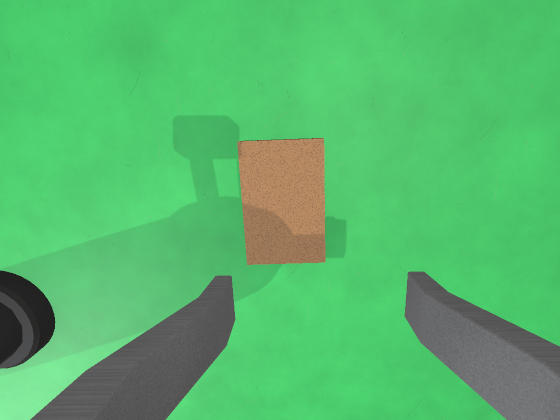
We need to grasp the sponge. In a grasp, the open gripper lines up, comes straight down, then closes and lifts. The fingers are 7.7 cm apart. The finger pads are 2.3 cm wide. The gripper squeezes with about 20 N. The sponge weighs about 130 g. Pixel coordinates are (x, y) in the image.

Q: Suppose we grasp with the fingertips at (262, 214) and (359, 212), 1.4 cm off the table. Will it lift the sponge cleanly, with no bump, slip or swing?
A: No
